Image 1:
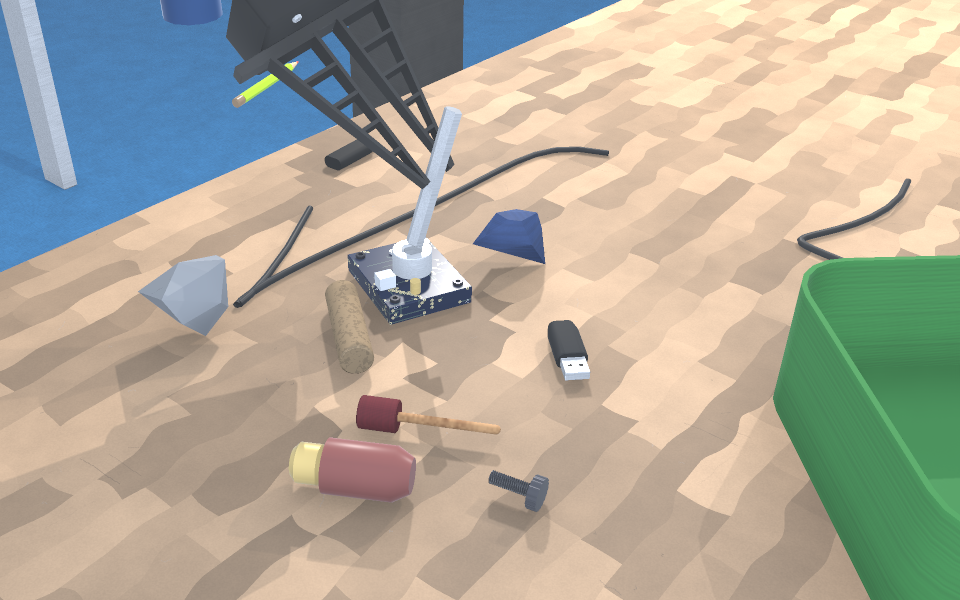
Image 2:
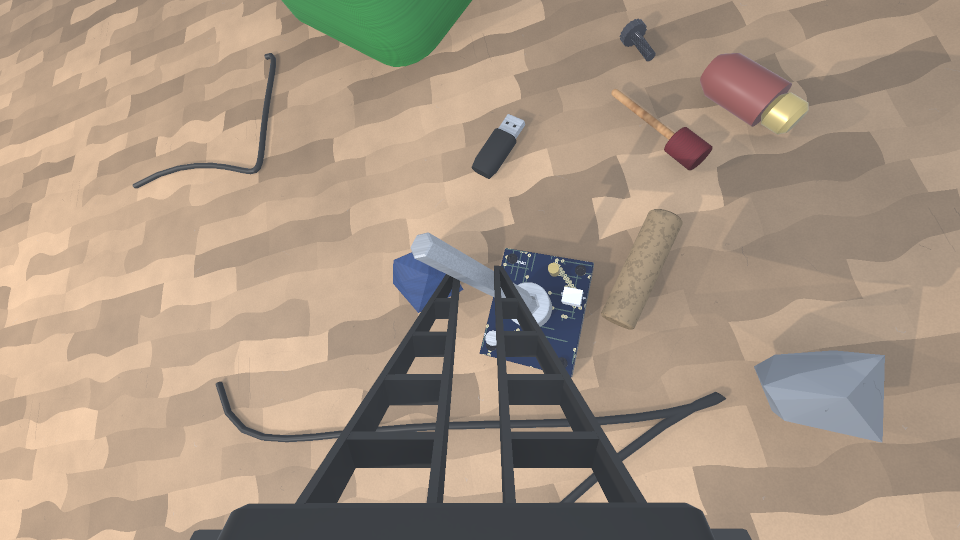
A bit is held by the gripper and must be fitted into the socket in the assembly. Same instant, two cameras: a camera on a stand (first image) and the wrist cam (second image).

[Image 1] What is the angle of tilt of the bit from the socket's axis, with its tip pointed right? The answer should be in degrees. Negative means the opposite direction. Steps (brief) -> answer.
Tip at [414, 243]
50 mm back along its center line: [439, 156]
If it were straight, that would be at [413, 157]
The difference has a component of 26.9 px right
At about 1.99 px/mm, that's 26.9 / 1.99 = 13.5 mm
Its top leans asin(13.5 / 50) = 16° that way, so its tip points left
So: -16
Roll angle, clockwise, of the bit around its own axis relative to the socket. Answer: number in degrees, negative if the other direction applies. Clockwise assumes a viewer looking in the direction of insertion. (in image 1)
-14
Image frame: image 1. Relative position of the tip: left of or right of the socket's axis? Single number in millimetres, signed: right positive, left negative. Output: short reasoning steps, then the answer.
Tip at [414, 243], socket at [412, 248]
Gap along the axis ≈ 3.4 mm
Pushed straight in, it lands at [414, 248]
Its miss has a component of 2.5 px right
Scale that way ≈ 1.89 px/mm
Offset = 2.5 / 1.89 = 1.3 mm
So: 1.3
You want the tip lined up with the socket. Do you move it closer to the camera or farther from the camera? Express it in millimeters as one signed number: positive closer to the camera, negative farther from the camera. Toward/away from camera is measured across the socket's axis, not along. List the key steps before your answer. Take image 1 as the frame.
Image 1: tip at [414, 243], socket at [412, 248]
Image 2: tip at [523, 300], socket at [527, 303]
Let g be the gap along the axis, d the offset away from image 1's camera, and s the offset to the right in image 1
s ≈ 1.3 mm
In image 1 it looks 2.9 mm out along the axis: 0.85 g + 0.52 d = 2.9
In image 2 it looks -0.1 mm across the axis (right is positive): -0.99 d - 0.17 s = -0.1
Solving: g = 3.5 mm, d = -0.1 mm
So: -0.1
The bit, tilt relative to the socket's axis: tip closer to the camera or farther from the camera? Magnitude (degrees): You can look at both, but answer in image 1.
closer, 6°
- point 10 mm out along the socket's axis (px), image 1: [411, 232]
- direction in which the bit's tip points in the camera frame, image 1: [-0.29, 0.85, 0.43]
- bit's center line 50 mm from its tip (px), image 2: [464, 268]
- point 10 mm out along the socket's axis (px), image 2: [523, 299]
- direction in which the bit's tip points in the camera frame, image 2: [0.52, 0.31, 0.80]
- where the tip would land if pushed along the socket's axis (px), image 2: [525, 301]
